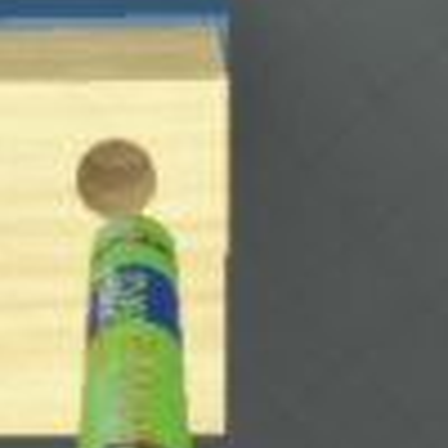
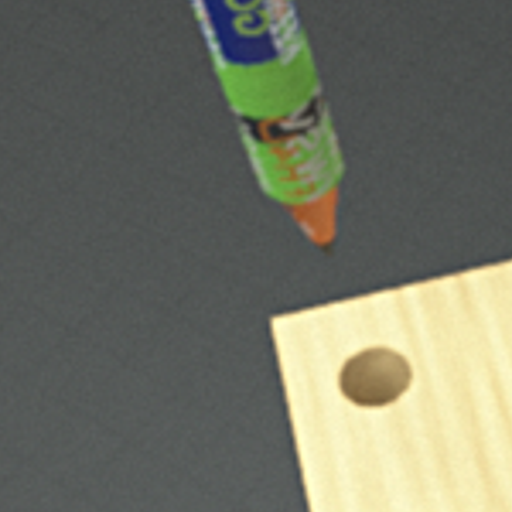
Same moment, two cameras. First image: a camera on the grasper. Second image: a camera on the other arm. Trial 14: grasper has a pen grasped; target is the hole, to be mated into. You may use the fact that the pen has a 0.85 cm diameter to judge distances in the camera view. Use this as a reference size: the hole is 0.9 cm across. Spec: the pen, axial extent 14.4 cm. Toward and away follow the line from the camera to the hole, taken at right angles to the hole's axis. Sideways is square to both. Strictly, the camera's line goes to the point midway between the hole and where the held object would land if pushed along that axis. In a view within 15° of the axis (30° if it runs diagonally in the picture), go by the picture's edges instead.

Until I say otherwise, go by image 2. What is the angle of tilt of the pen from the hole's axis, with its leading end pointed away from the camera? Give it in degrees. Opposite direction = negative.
0
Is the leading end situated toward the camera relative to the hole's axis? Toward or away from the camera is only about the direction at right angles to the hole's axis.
no
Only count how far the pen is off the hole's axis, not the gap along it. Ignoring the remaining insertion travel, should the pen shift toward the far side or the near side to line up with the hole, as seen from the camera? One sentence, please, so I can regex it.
It should shift toward the near side.
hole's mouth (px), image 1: x=115, y=180
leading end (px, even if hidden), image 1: x=133, y=222
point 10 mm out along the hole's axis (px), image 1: x=115, y=201
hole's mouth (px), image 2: x=375, y=375
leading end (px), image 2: x=329, y=253
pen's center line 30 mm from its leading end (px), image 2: x=259, y=49
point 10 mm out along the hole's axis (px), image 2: x=359, y=328
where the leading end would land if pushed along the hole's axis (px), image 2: x=366, y=364
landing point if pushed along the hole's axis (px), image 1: x=133, y=173
